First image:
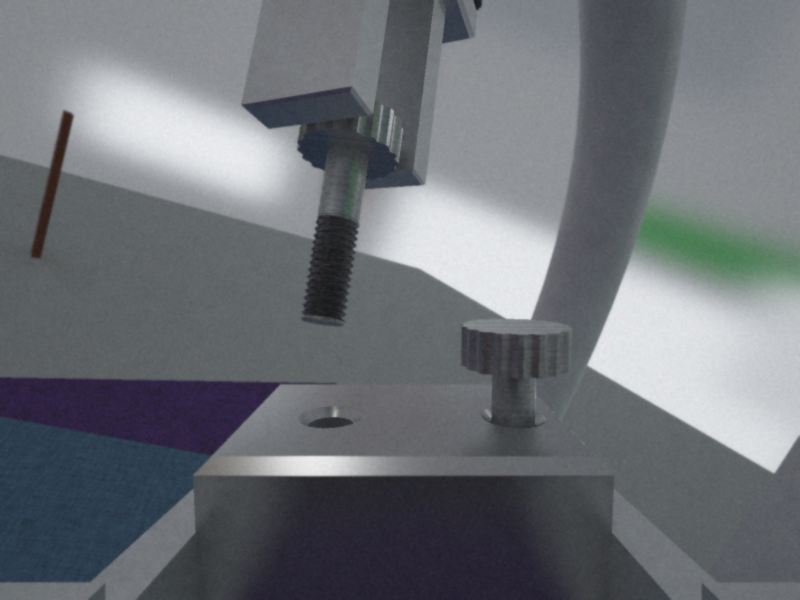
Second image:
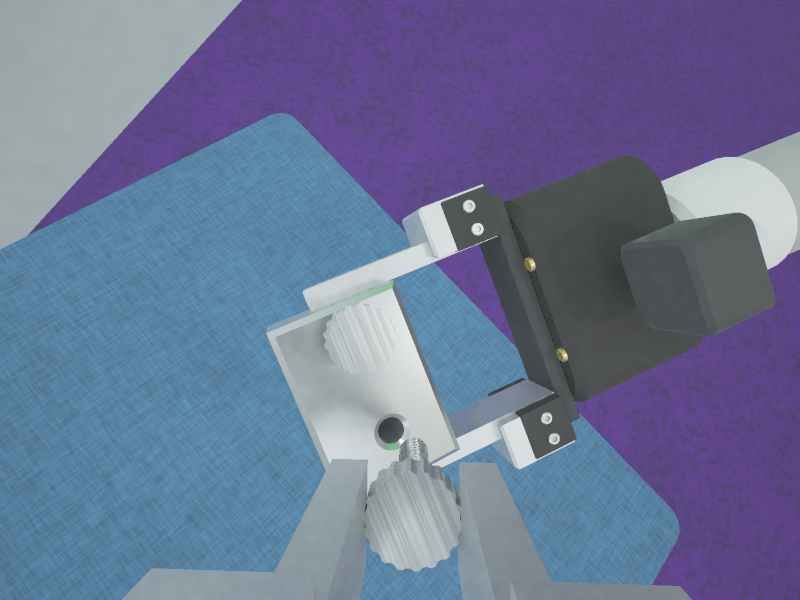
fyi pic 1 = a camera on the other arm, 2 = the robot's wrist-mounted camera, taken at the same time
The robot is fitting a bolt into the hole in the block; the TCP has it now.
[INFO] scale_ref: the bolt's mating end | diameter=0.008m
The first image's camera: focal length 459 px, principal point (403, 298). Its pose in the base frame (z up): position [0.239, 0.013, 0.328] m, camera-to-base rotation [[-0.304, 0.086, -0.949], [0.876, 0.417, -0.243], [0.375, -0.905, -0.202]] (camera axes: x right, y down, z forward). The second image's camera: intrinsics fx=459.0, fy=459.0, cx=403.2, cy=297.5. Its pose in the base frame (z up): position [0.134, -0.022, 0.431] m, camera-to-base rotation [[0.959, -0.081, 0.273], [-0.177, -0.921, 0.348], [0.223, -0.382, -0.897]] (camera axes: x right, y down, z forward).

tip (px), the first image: (322, 322)
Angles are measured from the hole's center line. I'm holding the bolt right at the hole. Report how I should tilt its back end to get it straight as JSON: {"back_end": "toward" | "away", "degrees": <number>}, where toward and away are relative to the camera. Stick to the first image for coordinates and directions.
{"back_end": "toward", "degrees": 15}
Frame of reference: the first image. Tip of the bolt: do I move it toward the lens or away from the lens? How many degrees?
Away from the lens, 15°
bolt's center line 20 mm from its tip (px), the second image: (413, 480)
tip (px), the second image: (413, 451)
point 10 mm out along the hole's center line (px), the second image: (401, 442)
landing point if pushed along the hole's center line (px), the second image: (397, 432)
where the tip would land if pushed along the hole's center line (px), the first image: (324, 419)
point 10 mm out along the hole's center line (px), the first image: (329, 362)
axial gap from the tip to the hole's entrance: 17.4 mm
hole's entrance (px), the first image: (330, 416)
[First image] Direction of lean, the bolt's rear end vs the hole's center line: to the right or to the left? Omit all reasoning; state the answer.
right
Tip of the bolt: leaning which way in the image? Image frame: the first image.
Left
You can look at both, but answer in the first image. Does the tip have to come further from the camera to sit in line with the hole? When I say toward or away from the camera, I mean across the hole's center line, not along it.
yes
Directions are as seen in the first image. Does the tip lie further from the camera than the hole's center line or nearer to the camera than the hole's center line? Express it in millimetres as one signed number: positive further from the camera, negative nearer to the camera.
-1.1
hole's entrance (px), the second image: (392, 431)
